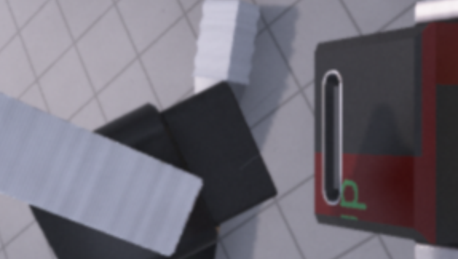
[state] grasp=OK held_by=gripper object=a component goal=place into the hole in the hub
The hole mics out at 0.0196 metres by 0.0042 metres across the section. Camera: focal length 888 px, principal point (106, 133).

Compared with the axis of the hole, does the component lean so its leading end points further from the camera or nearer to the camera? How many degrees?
19° nearer
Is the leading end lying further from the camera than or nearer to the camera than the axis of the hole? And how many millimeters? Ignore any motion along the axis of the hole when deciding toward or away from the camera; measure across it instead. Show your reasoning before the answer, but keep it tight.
Leading end at (251, 138), hole at (332, 137)
Gap along the axis ≈ 13.7 mm
Pushed straight in, it lands at (332, 137)
Its miss has a component of 0.2 px further from the camera
Scale that way ≈ 3.71 px/mm
Offset = 0.2 / 3.71 = 0.1 mm
Answer: 0.1 mm further
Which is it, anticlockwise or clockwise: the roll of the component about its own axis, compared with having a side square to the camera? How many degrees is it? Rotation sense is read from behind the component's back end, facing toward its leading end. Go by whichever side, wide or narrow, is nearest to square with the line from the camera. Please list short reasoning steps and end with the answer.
Across its leading end, its midline runs from (225, 80) to (276, 193)
Square to the camera, that would run from (221, 79) to (282, 197)
So it's rolled about 20° clockwise
Answer: 20° clockwise
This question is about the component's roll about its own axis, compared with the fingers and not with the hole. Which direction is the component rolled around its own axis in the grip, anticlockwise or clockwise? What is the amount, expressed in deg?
4° anticlockwise
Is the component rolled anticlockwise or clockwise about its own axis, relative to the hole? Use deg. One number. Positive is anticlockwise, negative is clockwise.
-11
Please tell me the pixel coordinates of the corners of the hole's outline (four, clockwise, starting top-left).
(324, 74), (340, 72), (340, 203), (324, 201)
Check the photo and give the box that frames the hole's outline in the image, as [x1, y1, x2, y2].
[324, 72, 340, 203]
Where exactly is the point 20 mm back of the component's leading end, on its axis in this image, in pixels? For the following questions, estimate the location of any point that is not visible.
(129, 199)
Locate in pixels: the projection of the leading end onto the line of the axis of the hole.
(251, 137)
